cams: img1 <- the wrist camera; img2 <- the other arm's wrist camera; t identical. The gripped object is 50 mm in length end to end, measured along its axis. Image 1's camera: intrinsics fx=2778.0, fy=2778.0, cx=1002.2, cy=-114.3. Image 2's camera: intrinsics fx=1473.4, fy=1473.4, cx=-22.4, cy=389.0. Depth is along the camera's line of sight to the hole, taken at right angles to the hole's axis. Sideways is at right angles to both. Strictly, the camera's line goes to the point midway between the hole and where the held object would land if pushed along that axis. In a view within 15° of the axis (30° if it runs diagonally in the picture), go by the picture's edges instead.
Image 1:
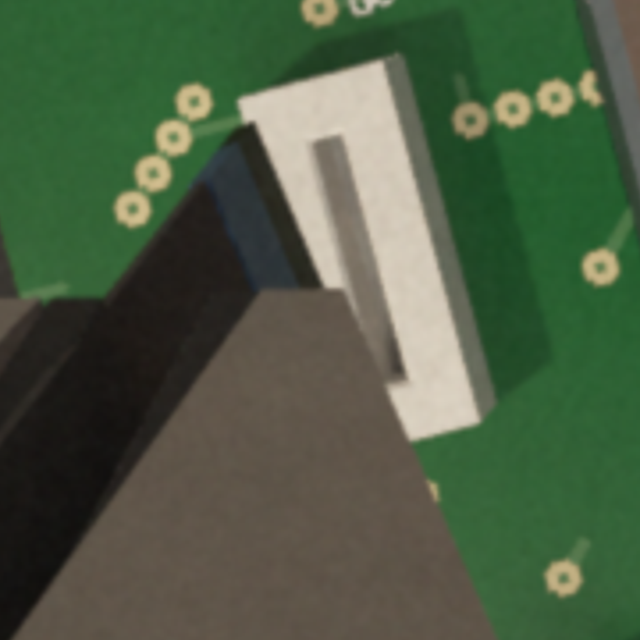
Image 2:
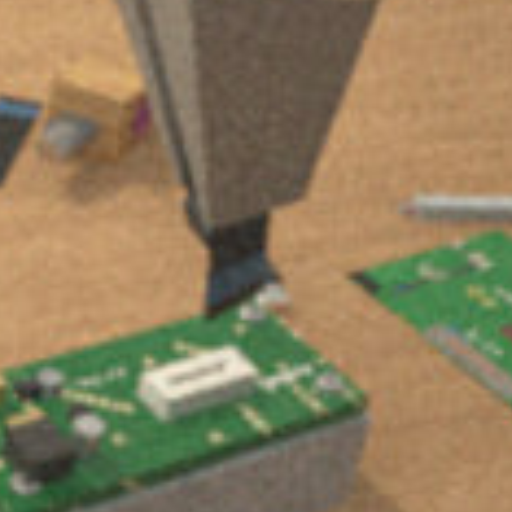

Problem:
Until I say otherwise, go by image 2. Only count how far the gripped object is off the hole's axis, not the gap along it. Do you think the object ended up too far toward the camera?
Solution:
No
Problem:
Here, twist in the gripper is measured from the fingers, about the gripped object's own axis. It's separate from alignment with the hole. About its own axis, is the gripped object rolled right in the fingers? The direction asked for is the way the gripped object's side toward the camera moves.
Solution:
Yes
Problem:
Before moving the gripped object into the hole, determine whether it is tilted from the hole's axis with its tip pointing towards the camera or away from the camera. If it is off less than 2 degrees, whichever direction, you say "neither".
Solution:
Away
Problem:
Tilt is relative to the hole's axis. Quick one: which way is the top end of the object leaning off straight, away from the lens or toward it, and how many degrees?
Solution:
Toward the lens, 8.0°
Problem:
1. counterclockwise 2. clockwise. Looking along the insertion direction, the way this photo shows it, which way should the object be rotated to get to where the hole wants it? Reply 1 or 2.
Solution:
2
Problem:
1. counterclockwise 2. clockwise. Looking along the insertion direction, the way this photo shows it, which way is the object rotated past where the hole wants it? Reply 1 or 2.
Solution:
1
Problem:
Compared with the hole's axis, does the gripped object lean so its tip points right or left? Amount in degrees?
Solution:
Right, 6.4 degrees
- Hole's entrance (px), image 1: (358, 261)
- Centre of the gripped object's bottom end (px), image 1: (296, 246)
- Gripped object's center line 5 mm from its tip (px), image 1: (276, 278)
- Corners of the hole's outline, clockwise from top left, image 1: (310, 141), (340, 133), (407, 380), (376, 388)
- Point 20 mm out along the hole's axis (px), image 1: (259, 326)
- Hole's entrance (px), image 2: (200, 372)
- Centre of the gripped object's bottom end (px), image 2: (233, 306)
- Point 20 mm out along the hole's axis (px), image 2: (220, 285)
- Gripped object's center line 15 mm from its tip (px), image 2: (239, 242)
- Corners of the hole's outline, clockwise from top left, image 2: (166, 379), (227, 360), (233, 365), (172, 384)
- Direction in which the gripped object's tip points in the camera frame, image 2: [0.06, 0.71, 0.70]
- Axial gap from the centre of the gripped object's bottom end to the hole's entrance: 16 mm
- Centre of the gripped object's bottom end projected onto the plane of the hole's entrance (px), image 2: (217, 373)
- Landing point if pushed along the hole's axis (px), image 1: (370, 203)
